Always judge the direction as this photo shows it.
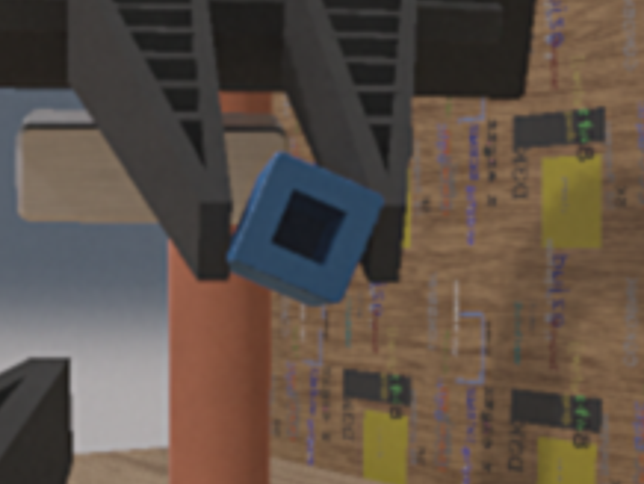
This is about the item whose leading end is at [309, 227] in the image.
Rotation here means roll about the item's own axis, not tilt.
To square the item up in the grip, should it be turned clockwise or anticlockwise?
anticlockwise
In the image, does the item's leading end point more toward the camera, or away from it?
toward
